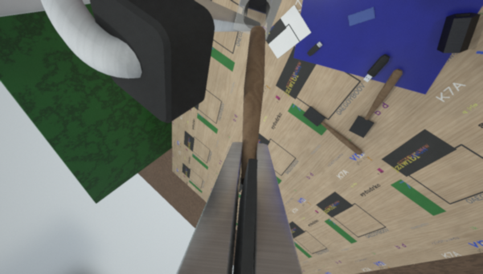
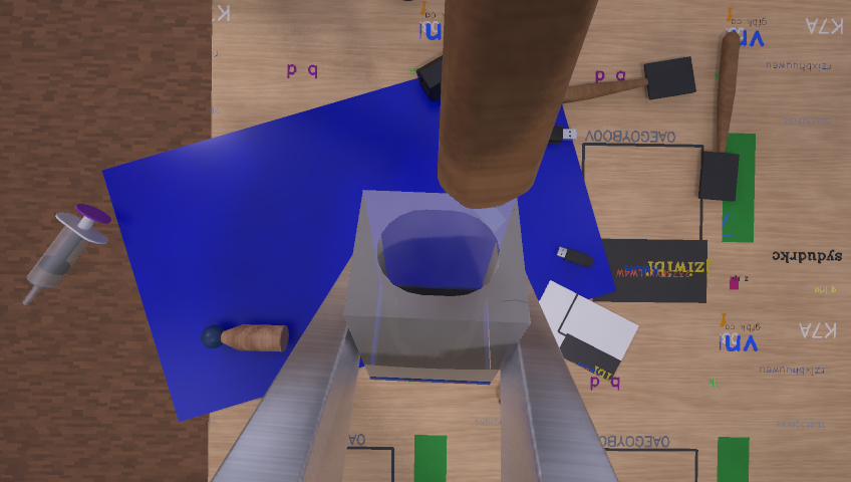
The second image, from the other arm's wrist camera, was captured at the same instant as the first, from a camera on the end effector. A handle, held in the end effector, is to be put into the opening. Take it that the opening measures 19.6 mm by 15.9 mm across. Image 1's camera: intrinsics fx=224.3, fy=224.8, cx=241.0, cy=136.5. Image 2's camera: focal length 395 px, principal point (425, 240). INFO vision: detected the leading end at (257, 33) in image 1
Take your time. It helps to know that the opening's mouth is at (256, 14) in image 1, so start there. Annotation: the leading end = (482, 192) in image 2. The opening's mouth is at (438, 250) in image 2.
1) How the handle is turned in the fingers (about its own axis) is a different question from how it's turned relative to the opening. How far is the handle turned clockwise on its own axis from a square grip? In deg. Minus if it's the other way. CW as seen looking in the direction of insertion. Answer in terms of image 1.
4.7
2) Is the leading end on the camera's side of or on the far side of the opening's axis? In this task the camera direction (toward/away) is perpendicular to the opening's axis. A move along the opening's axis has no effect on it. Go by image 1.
far side
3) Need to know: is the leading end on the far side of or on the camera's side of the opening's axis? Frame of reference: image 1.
far side
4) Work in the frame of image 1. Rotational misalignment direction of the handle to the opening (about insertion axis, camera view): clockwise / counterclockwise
counterclockwise
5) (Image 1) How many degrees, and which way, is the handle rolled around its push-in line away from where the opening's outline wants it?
10.3° counterclockwise.
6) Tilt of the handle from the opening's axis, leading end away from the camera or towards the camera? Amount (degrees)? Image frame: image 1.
0.6° away
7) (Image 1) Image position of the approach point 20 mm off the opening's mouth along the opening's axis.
(254, 30)
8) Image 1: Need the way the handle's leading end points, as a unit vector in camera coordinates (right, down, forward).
[0.08, -0.78, 0.62]
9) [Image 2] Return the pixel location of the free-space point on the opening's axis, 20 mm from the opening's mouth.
(446, 161)
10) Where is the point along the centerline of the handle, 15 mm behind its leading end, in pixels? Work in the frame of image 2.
(499, 103)
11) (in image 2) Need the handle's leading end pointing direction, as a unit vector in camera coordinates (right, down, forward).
[0.00, 0.54, 0.84]
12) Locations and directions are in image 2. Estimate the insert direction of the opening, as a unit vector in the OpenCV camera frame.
[-0.02, 0.53, 0.85]
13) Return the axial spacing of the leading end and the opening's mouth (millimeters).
10.9
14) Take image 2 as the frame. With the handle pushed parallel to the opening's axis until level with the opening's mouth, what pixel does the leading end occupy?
(473, 235)
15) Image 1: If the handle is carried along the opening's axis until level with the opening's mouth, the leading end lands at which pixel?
(258, 24)
